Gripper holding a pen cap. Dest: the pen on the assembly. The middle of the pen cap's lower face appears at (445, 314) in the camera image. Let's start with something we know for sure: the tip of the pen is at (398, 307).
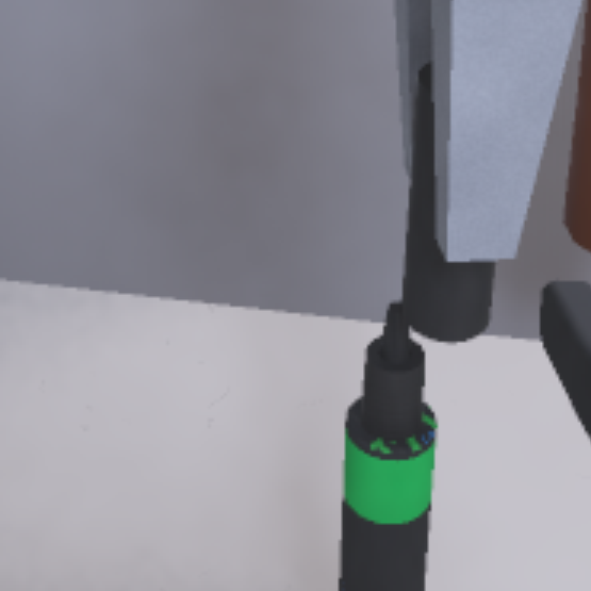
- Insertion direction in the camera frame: [-0.02, 0.93, 0.36]
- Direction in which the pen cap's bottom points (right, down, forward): [-0.03, 0.92, 0.40]
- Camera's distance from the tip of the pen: 22.1 cm
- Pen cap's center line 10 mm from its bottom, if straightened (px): (448, 268)
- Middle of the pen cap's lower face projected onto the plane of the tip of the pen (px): (444, 325)
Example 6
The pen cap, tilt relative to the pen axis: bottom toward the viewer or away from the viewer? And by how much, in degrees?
Away, 3°
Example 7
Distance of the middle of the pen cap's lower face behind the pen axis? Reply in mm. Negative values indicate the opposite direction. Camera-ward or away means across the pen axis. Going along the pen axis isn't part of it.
-4.1
